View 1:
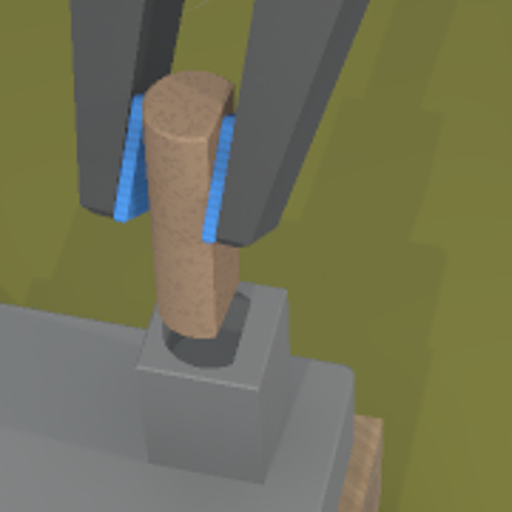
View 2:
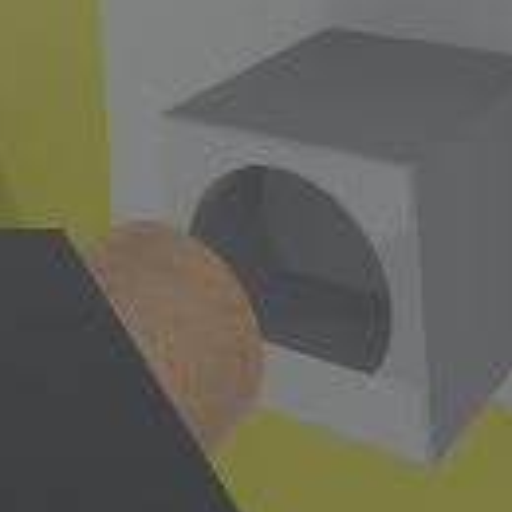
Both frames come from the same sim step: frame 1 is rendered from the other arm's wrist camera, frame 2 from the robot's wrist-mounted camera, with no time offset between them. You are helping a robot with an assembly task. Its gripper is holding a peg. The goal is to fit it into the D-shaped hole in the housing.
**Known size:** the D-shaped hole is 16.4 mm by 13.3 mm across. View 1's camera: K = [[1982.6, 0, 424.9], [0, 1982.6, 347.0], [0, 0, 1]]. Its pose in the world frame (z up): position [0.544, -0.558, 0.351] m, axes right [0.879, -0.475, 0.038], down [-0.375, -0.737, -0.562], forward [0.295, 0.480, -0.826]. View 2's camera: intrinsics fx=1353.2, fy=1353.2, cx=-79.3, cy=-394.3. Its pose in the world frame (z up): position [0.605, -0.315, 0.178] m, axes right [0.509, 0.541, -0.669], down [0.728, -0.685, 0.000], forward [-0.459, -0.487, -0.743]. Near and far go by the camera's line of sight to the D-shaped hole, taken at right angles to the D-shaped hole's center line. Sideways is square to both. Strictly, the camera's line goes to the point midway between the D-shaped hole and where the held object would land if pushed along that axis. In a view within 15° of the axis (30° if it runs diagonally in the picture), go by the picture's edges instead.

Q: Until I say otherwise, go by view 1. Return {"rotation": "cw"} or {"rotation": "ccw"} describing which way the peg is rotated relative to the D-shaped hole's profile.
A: {"rotation": "cw"}

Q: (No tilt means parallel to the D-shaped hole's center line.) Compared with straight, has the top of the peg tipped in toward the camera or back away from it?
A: It has tipped 4 degrees back away from the camera.

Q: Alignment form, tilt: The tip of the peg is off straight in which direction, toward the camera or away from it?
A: The tip is off straight by 4° toward the camera.

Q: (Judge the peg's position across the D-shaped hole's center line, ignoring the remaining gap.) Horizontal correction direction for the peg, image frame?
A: right

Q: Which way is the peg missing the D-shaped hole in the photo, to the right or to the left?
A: It's missing it to the left.

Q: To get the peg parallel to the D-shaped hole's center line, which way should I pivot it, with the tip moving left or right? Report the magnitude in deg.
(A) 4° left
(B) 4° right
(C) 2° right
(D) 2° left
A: C

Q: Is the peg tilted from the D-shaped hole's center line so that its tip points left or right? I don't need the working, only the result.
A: Left

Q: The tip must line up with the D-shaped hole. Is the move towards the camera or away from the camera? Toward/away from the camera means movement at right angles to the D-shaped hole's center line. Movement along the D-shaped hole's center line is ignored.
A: Away

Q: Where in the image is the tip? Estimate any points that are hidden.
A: (203, 304)

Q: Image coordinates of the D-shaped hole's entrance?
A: (211, 326)

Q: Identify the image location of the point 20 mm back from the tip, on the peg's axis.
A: (198, 219)

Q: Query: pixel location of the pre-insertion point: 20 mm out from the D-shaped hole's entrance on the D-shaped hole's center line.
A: (205, 252)

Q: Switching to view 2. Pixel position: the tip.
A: (170, 323)

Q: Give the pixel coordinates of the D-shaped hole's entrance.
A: (285, 279)

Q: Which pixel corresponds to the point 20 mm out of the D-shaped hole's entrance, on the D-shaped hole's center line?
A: (136, 396)

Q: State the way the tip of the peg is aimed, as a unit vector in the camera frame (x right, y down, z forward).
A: [0.61, 0.00, 0.79]

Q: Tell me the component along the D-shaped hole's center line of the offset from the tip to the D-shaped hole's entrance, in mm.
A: 10.7

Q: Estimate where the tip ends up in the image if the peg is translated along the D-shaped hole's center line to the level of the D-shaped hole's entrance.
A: (244, 267)

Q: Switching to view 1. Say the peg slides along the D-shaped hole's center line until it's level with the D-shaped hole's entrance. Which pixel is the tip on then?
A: (206, 343)

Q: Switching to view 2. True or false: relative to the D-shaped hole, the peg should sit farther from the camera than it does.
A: False

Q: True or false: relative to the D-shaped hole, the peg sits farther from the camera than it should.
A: True

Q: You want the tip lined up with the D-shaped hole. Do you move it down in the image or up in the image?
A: Down
